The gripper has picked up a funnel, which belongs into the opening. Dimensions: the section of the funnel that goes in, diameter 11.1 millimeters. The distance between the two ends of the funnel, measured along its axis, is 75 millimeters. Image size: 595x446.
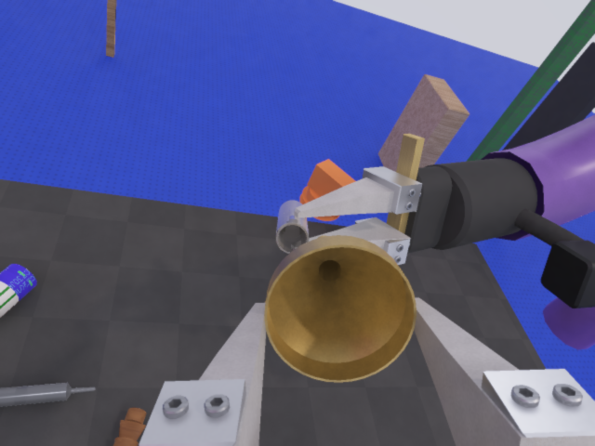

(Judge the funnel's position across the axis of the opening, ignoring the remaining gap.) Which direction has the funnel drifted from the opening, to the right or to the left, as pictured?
It has drifted to the right.
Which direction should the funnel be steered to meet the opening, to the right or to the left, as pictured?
It should be steered to the left.
